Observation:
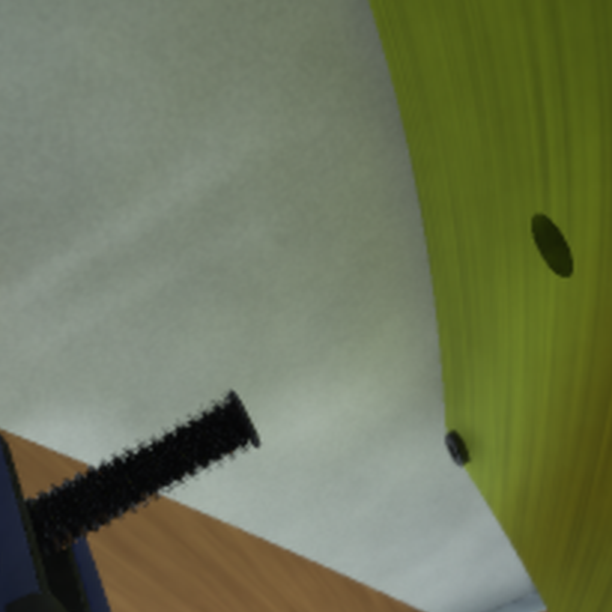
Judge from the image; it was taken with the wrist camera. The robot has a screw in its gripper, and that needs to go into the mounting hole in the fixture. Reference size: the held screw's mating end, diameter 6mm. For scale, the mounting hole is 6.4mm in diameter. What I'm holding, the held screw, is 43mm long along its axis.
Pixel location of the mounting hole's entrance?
(551, 245)

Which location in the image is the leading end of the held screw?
(247, 417)

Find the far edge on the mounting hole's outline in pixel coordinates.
(539, 253)

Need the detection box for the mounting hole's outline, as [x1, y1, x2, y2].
[531, 213, 573, 278]

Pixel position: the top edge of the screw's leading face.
(232, 388)

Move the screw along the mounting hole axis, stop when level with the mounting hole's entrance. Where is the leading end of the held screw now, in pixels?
(545, 239)

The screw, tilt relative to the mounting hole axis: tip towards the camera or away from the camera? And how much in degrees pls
1° away
